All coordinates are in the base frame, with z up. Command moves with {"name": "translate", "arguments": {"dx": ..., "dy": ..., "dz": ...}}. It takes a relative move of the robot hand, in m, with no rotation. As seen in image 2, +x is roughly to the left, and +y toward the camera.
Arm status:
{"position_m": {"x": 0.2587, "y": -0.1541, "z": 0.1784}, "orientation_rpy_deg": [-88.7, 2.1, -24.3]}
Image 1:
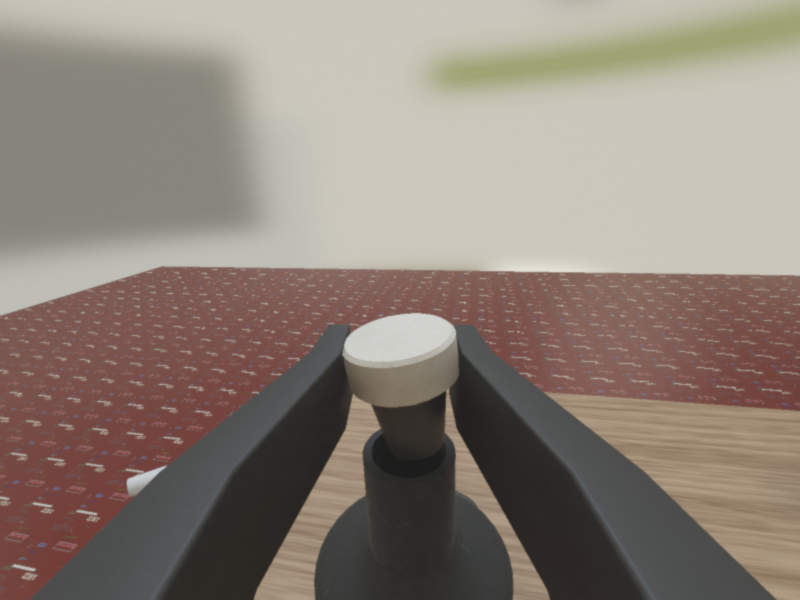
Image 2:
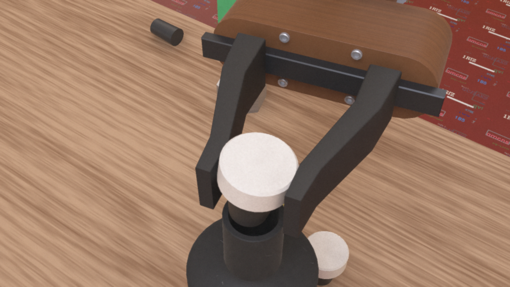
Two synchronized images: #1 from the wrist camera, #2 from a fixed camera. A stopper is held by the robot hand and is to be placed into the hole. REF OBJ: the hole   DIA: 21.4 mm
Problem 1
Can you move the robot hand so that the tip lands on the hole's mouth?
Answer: {"name": "translate", "arguments": {"dx": -0.0023, "dy": 0.0003, "dz": -0.0028}}

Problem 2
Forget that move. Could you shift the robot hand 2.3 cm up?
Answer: {"name": "translate", "arguments": {"dx": 0.0000, "dy": 0.0000, "dz": 0.0230}}
